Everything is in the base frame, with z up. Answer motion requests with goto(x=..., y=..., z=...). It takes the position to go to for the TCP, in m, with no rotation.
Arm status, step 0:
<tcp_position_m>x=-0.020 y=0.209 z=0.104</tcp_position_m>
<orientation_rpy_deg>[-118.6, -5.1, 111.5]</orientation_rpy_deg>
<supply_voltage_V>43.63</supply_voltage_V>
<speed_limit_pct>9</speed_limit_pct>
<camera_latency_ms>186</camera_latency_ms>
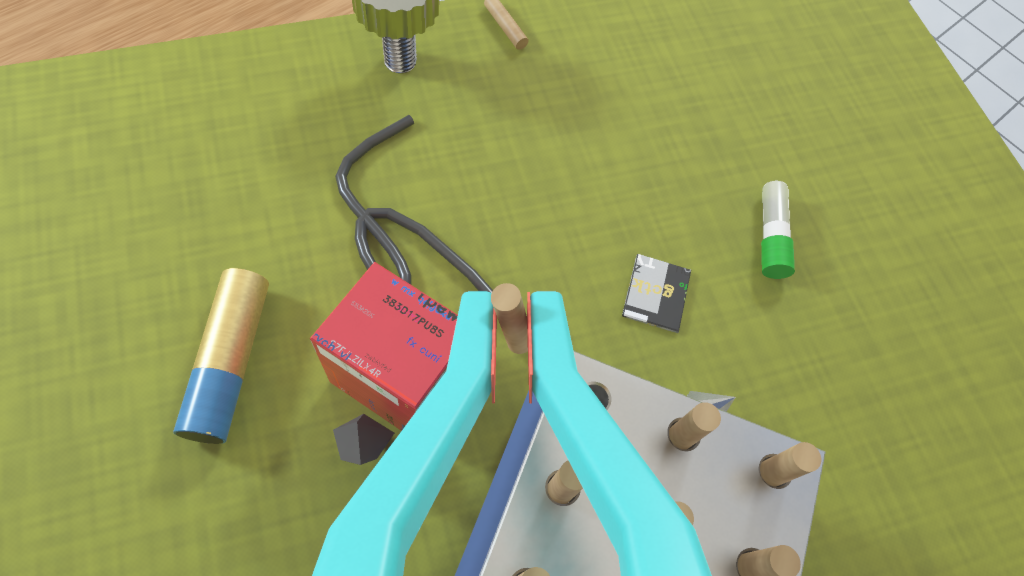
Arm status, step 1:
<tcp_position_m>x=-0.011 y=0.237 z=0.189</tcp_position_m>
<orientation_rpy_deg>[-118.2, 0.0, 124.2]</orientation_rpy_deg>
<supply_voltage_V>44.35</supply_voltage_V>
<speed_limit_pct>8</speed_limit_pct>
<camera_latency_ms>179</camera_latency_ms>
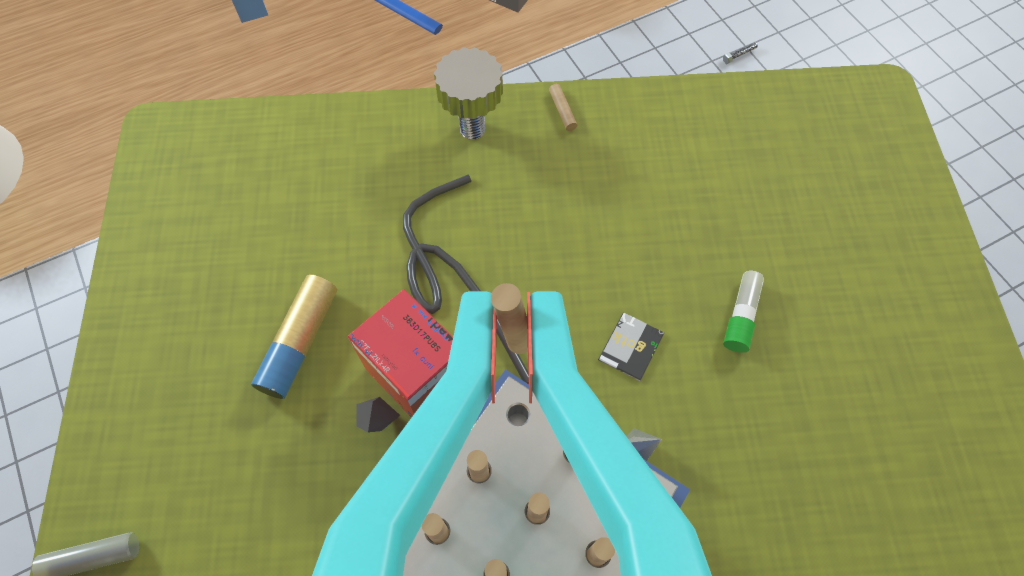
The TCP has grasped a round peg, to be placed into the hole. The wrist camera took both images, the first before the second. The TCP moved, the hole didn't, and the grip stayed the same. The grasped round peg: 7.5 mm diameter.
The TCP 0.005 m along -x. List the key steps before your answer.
Now at x=-0.011 y=0.237 z=0.189
Move by x=-0.005 y=0.000 z=0.000
x: -0.011 - 0.005 = -0.016
y: 0.237 + 0.000 = 0.237
z: 0.189 + 0.000 = 0.189
Answer: goto(x=-0.016, y=0.237, z=0.189)
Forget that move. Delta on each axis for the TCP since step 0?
x=0.009 y=0.028 z=0.085
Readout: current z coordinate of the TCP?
0.189
